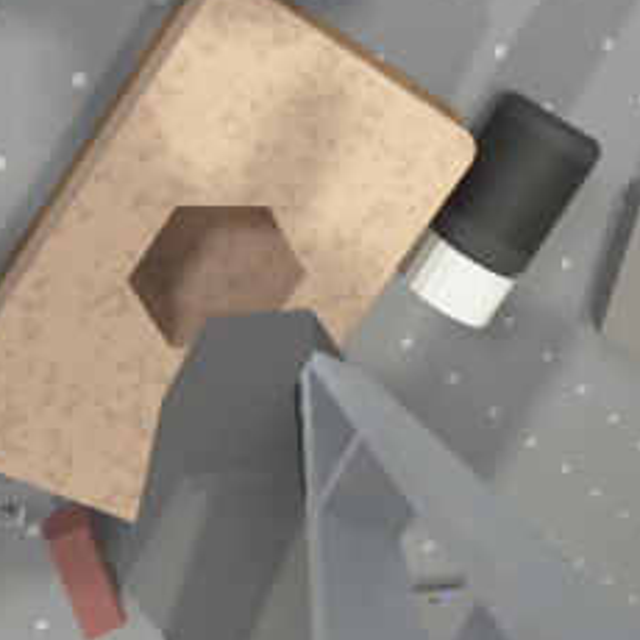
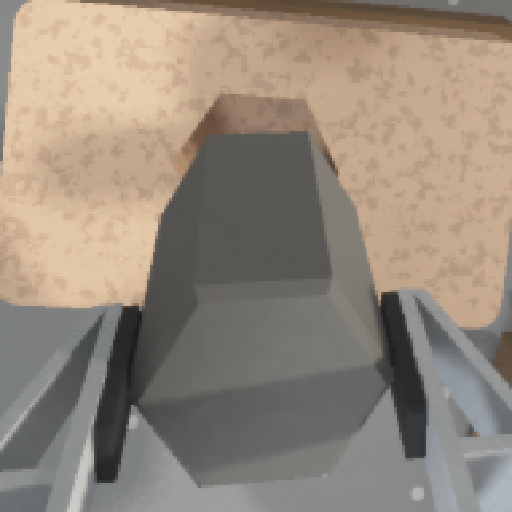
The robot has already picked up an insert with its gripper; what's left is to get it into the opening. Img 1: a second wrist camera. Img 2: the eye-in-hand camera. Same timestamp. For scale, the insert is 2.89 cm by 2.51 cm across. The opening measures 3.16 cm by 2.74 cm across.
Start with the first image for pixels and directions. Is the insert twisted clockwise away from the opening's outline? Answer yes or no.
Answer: No
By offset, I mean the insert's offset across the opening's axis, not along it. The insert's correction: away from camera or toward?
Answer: Toward the camera.
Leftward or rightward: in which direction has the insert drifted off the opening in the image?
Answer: Rightward
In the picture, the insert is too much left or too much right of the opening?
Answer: Too much right
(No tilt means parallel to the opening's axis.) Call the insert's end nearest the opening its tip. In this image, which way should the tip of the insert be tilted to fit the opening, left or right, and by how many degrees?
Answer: Left, 8.3 degrees
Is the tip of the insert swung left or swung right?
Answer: It's swung right.
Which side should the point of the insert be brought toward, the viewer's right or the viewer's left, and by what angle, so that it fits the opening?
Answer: The viewer's left, 8.3°
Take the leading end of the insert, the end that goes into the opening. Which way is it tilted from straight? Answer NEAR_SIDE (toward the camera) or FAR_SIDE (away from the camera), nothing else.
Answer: FAR_SIDE
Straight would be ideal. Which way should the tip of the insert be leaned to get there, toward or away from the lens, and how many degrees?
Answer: Toward the lens, 6.1°
